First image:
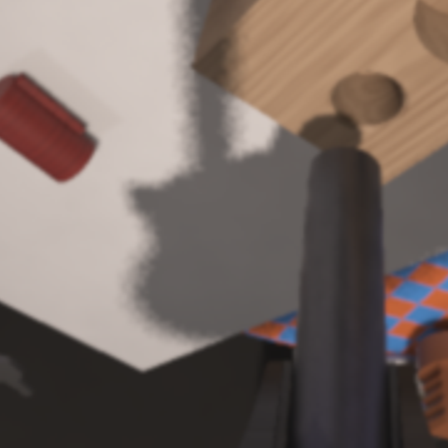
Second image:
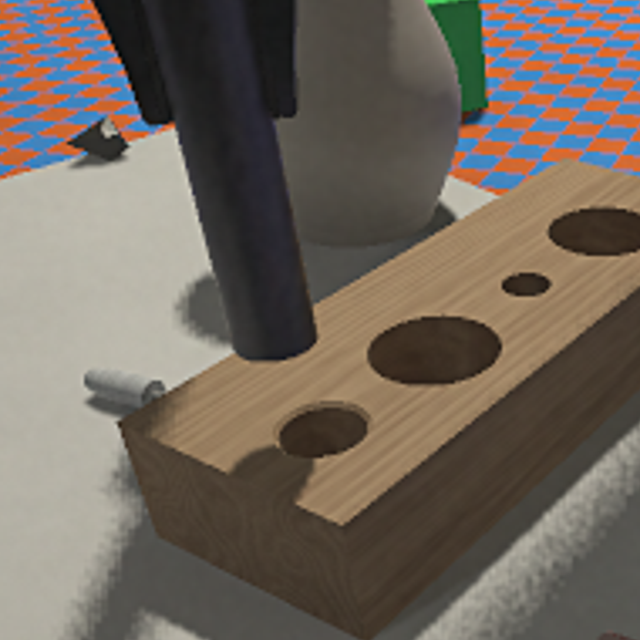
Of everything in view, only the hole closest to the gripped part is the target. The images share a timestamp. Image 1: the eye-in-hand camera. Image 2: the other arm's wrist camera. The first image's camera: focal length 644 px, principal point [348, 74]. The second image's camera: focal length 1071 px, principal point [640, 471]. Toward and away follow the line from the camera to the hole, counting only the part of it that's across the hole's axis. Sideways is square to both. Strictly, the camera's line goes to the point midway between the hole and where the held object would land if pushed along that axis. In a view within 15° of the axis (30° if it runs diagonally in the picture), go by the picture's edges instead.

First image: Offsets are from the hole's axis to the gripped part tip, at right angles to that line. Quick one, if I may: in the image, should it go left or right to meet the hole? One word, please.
right
